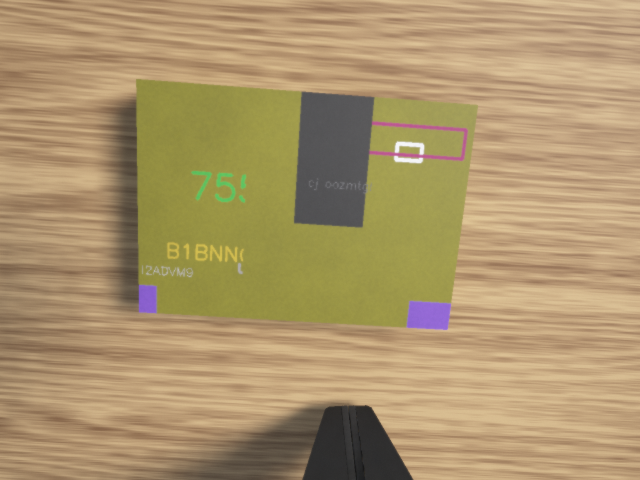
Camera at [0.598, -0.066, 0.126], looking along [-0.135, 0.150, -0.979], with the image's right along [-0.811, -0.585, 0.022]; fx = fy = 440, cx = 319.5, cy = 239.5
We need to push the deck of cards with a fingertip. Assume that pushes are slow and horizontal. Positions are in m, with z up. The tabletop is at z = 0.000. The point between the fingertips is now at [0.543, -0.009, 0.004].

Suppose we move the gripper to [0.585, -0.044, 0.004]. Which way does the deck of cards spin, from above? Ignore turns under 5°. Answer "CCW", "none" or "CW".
none
